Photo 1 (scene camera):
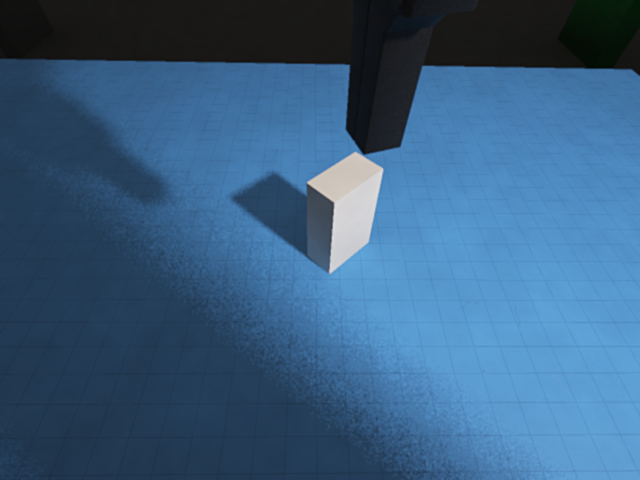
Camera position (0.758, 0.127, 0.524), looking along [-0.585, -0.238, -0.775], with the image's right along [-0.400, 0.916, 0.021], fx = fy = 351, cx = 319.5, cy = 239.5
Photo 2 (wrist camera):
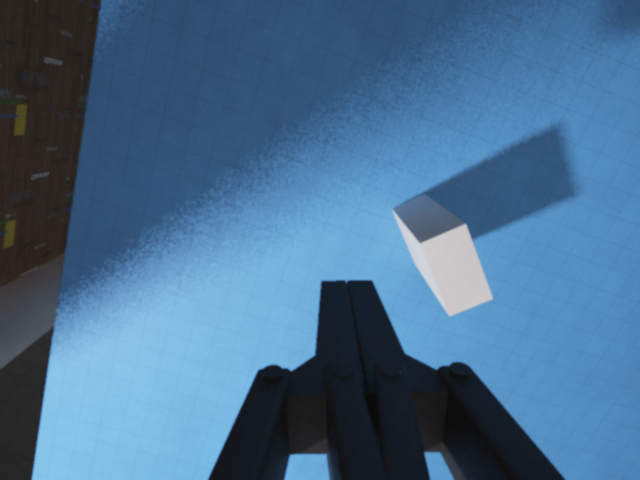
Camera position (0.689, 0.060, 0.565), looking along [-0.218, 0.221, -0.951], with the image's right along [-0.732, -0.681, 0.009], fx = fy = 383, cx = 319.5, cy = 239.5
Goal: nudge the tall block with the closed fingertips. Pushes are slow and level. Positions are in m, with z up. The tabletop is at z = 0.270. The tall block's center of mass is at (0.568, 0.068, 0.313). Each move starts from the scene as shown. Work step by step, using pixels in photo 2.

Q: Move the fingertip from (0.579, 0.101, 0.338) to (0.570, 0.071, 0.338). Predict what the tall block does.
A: Center of mass: (435, 247)
Path: (397, 285) to (442, 262)
The push is 0.068 m up, and the edge of the base is 0.014 m past the center of mass.
Tipping takes table friction over about 0.2, and most tables have more.
Answer: It starts to tip over.

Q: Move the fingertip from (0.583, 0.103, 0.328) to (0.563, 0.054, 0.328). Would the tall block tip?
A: Center of mass: (435, 247)
Path: (389, 276) to (463, 245)
The push is 0.058 m up, and the edge of the base is 0.014 m past the center of mass.
Tipping takes table friction over about 0.2, and most tables have more.
Answer: Yes.
